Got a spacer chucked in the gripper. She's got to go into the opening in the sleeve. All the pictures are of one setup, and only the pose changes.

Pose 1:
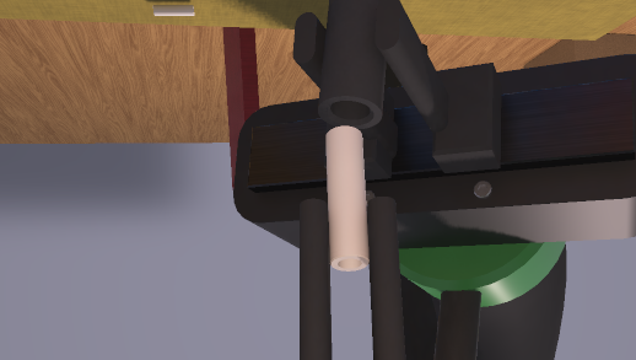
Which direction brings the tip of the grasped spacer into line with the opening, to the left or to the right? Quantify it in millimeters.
Right, 0.8 mm
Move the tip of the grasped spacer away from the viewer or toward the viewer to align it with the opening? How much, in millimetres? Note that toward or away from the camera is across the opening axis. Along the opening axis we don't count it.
Away, 4.0 mm
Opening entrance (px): (349, 113)
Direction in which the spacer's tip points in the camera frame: [-0.04, -0.93, 0.37]

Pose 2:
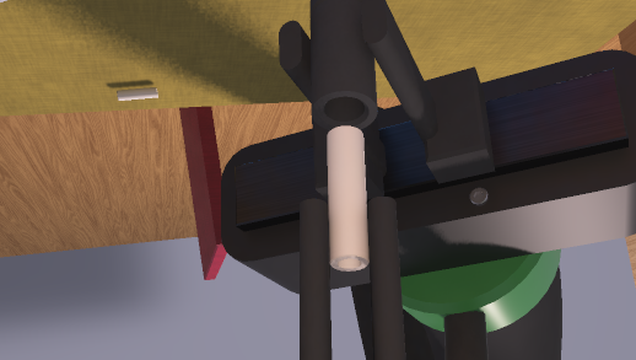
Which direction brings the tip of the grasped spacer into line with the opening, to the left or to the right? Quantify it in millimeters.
0.0 mm
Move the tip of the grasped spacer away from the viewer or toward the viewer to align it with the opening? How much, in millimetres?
0.0 mm
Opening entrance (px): (344, 112)
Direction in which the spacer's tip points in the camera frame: [-0.03, -0.93, 0.37]

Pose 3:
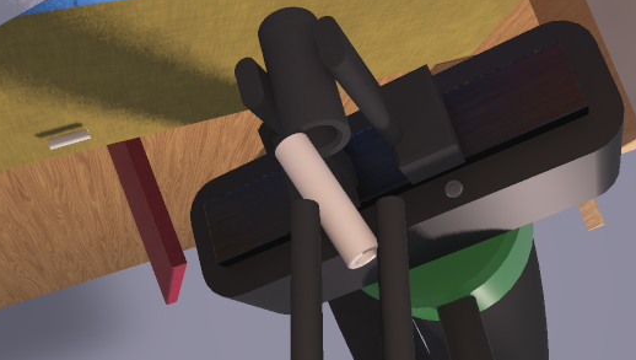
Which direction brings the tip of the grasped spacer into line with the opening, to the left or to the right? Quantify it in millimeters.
Right, 5.5 mm
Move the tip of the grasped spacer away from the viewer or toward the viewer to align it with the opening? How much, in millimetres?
Away, 2.4 mm
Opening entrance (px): (318, 140)
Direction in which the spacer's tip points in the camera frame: [-0.52, -0.81, 0.28]

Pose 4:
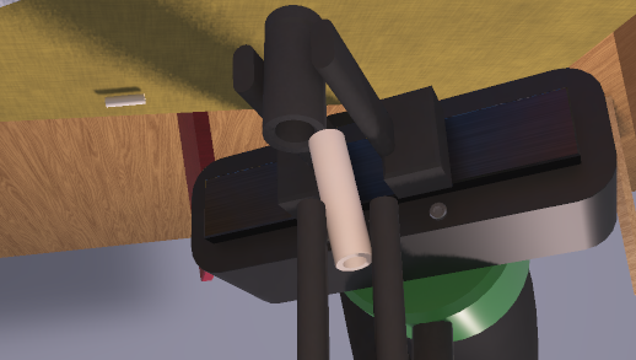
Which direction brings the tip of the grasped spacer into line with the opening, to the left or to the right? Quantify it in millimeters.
Left, 6.5 mm
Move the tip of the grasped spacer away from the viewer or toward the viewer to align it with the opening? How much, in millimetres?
Away, 4.9 mm
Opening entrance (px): (294, 134)
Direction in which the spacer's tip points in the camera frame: [-0.20, -0.90, 0.40]

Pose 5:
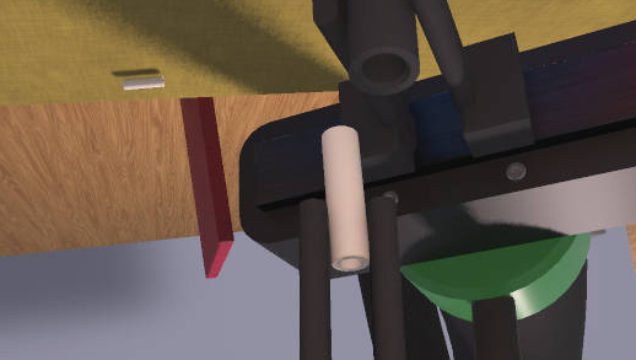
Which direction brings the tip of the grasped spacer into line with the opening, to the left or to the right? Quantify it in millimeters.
Right, 9.1 mm
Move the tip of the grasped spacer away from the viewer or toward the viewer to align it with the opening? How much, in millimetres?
Toward, 10.7 mm
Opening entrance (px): (384, 72)
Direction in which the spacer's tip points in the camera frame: [-0.08, -0.93, 0.37]
